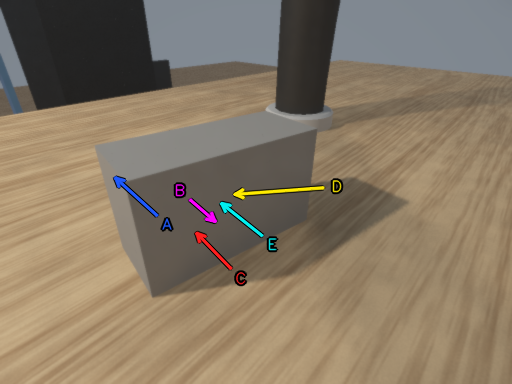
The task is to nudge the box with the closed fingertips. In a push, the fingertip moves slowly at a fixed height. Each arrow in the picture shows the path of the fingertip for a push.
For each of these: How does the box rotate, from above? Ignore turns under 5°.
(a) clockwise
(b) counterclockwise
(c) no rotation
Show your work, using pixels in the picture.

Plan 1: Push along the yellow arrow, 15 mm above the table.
Center of mass: (218, 188)
Path: (323, 187) to (235, 194)
Looking along the push, its line passes 23 mm right of the center of mass.
Pushing on the right turns it counterclockwise.
Answer: b
